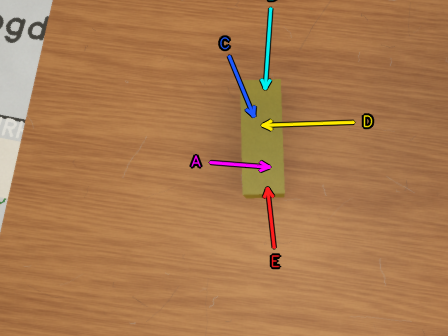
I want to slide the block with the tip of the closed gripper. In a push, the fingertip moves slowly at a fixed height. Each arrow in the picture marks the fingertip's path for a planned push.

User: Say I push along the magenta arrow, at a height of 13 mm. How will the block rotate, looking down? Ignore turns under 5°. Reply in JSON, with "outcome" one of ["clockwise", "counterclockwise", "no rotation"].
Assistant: {"outcome": "counterclockwise"}
